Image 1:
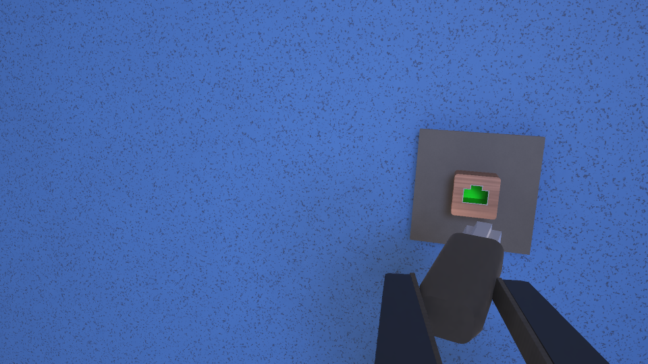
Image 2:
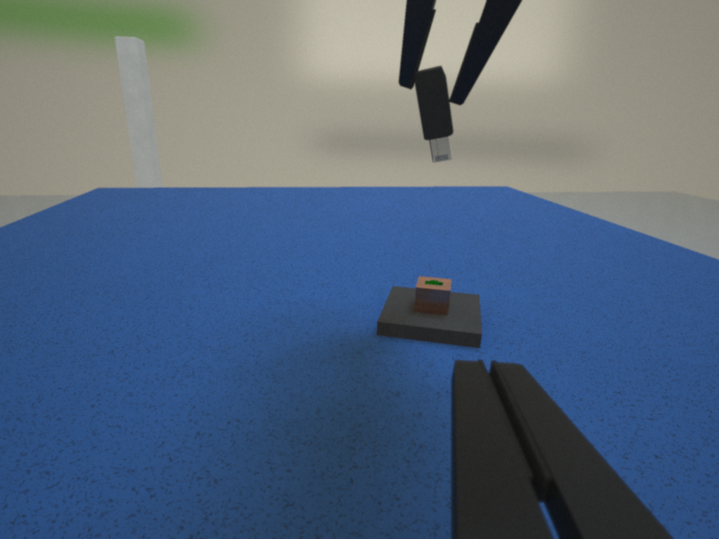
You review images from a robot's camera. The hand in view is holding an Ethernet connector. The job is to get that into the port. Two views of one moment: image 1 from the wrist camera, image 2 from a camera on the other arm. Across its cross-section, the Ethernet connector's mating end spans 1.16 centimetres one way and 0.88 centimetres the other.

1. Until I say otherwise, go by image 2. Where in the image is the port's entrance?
[434, 283]
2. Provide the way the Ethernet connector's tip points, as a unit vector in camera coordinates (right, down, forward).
[0.23, 0.86, 0.45]
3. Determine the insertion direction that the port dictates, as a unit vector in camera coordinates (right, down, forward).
[-0.02, 0.94, 0.33]
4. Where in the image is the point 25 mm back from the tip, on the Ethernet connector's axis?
[436, 118]
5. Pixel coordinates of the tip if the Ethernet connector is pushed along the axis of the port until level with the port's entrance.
[432, 283]
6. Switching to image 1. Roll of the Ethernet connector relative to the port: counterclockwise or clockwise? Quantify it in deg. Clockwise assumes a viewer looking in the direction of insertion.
0°
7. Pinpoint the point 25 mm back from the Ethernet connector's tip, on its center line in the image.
[467, 269]
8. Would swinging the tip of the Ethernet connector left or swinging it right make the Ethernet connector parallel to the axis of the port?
Left
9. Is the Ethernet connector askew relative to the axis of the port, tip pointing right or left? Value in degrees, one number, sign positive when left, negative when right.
-13
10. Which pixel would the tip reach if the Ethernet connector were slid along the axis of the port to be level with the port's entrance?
[473, 196]
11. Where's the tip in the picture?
[483, 236]
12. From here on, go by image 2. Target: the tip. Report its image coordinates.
[442, 159]
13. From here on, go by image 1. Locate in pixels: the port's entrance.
[475, 196]
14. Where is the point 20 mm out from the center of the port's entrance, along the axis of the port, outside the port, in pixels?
[477, 203]
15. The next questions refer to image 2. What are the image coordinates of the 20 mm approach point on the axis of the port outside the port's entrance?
[436, 255]
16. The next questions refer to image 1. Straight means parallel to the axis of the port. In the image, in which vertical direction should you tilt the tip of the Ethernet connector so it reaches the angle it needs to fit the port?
Down
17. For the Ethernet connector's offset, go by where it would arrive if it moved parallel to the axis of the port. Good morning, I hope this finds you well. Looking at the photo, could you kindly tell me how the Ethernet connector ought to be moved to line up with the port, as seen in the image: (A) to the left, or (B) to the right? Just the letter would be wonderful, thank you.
B
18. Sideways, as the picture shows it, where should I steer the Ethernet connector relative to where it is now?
Further right
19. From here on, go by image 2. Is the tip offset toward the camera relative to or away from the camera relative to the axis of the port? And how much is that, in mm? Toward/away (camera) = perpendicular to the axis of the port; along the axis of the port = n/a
0 mm
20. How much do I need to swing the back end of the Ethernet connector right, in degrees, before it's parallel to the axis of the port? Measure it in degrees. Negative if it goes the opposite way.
13
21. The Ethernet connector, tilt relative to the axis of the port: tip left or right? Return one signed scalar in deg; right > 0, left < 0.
13
